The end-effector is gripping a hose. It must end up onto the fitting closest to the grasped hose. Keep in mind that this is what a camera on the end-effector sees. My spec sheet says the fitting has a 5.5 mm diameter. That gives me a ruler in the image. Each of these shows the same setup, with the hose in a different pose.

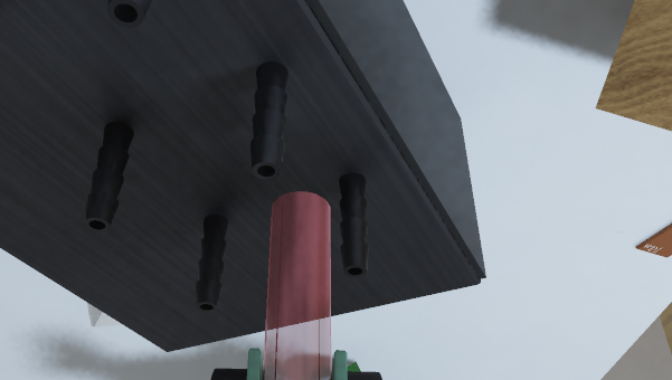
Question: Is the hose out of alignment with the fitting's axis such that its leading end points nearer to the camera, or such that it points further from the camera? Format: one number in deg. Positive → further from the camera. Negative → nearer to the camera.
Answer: 0
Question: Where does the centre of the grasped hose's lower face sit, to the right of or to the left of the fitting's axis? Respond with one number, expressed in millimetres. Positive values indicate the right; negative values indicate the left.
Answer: +6
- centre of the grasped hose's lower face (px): (301, 207)
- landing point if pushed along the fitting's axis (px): (301, 190)

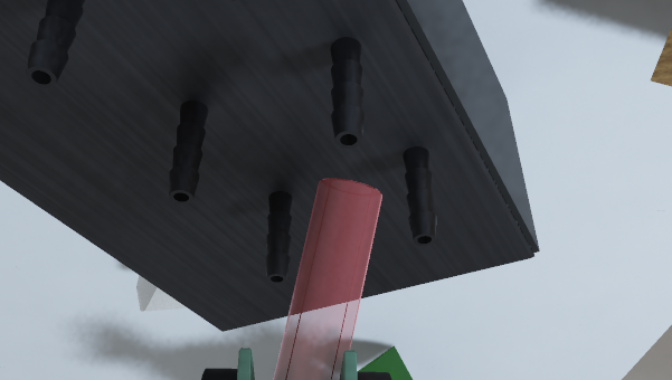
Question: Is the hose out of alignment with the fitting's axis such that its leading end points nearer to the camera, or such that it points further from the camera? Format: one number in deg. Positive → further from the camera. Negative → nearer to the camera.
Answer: -23
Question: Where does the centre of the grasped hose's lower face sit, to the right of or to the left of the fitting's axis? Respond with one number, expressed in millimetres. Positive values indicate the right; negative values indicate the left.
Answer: 0
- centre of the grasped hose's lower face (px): (351, 187)
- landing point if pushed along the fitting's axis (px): (348, 110)

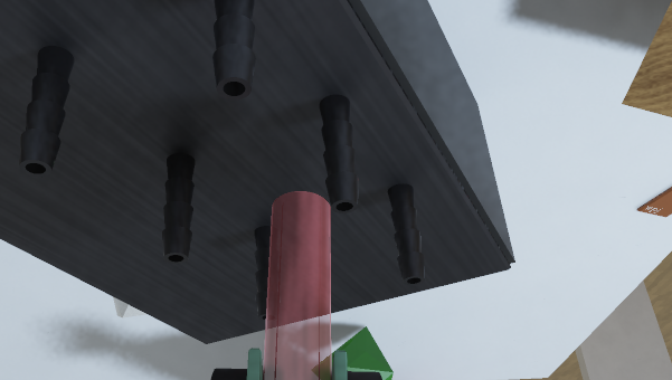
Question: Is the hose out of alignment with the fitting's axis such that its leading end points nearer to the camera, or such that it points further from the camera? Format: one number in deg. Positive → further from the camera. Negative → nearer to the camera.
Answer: +4
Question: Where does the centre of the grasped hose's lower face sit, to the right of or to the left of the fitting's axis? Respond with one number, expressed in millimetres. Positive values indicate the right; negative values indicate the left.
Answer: -7
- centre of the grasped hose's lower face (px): (301, 207)
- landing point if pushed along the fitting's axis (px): (300, 195)

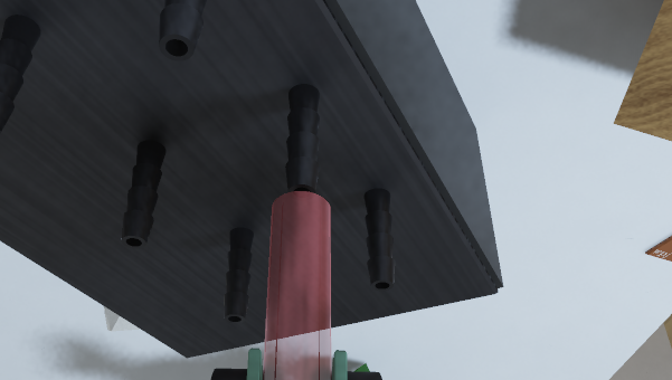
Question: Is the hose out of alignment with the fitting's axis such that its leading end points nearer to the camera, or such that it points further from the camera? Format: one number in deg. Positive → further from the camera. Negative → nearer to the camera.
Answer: 0
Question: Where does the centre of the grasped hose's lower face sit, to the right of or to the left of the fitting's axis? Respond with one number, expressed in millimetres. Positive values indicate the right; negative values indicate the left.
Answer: 0
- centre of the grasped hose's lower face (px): (301, 207)
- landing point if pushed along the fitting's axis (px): (301, 192)

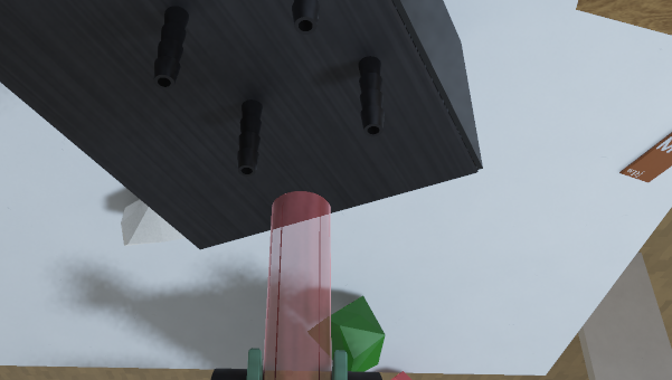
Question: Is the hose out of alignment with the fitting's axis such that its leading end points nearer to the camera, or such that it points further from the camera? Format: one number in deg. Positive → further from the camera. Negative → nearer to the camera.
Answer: 0
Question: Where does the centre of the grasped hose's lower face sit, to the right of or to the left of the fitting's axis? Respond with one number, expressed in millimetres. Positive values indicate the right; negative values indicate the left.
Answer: 0
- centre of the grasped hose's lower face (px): (301, 207)
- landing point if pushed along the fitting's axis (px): (305, 25)

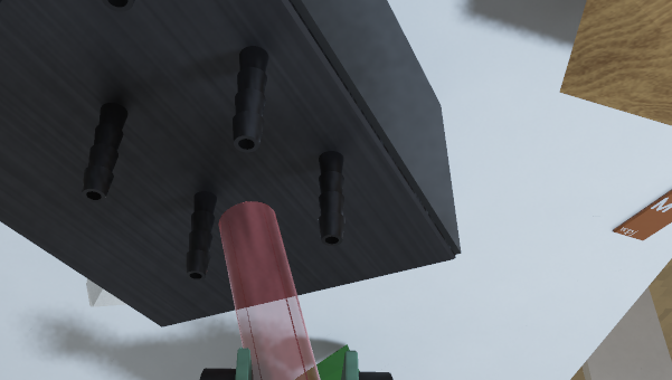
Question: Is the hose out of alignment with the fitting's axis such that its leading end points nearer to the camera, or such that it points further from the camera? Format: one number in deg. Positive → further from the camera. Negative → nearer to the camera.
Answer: +8
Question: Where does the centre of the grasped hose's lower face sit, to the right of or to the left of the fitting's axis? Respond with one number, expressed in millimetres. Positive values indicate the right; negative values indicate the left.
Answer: +1
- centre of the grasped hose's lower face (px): (247, 219)
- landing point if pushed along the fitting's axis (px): (252, 149)

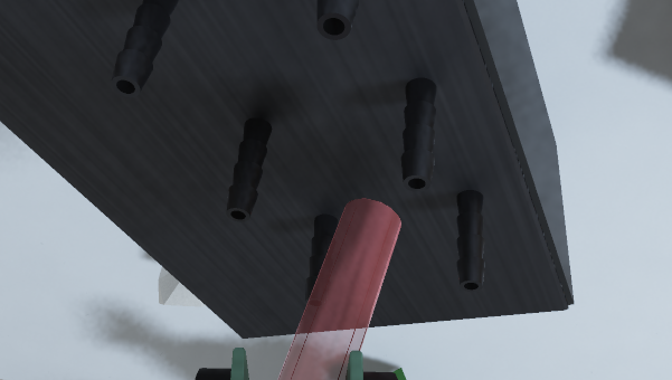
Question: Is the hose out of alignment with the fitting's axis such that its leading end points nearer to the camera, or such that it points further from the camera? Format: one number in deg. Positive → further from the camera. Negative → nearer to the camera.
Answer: +1
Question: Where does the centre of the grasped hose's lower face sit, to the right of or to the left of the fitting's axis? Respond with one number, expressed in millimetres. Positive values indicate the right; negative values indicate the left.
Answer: -6
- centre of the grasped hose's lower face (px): (373, 216)
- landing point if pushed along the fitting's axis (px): (376, 179)
